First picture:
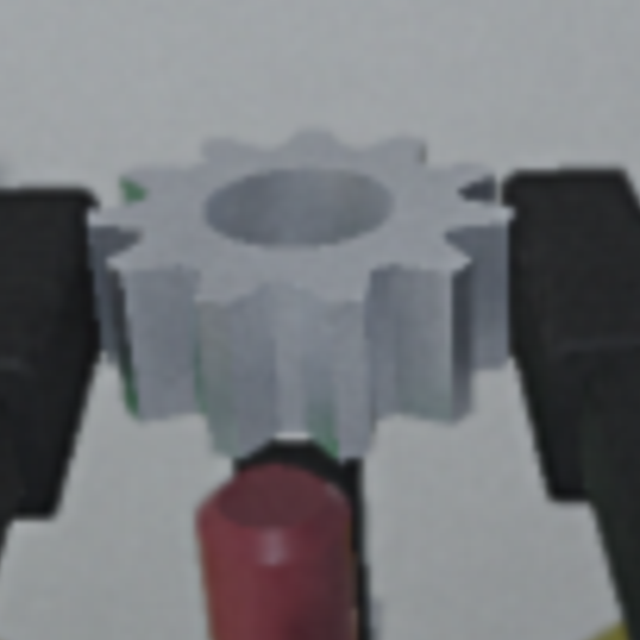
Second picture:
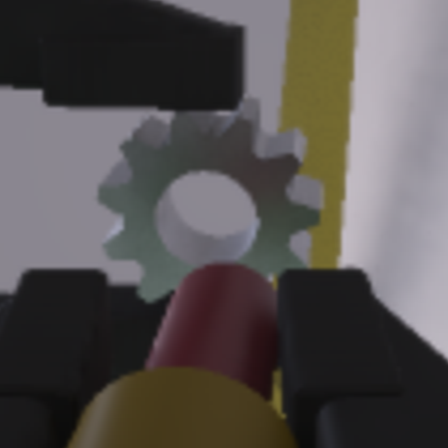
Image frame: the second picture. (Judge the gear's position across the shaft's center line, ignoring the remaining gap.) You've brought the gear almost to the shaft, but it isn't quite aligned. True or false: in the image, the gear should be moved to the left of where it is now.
False
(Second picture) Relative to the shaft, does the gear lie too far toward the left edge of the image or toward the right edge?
It lies too far toward the left edge.
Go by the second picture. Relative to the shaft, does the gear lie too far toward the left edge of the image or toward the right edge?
It lies too far toward the left edge.
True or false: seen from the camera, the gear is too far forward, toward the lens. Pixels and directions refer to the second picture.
True
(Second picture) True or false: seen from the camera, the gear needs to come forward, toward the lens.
False
